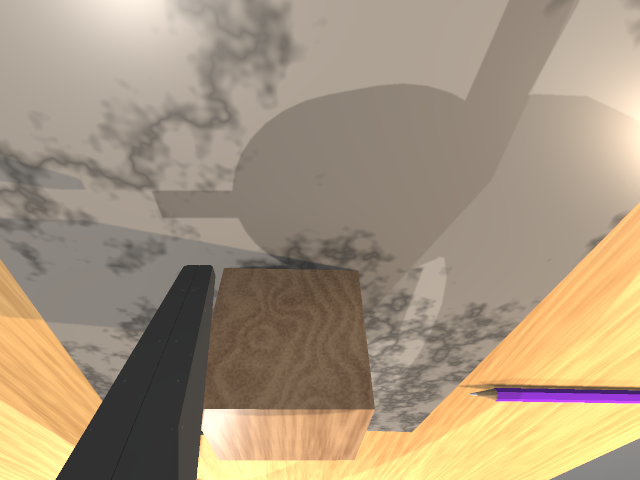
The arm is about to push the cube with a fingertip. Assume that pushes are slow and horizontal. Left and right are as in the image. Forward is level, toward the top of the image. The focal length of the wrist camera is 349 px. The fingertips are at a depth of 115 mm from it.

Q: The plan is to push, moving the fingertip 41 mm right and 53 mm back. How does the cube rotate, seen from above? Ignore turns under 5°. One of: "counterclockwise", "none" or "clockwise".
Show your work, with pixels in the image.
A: The push goes from (200, 268) to (324, 347).
In the image, it goes mostly right.
The center of mass is at (289, 364). Projected to the push's height, it's at (289, 357).
The push's line passes above the center of mass.
Pushing right, above the center of mass, turns it clockwise.
Answer: clockwise

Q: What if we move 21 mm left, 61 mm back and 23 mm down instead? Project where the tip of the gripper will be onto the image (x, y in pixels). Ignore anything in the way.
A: (198, 314)
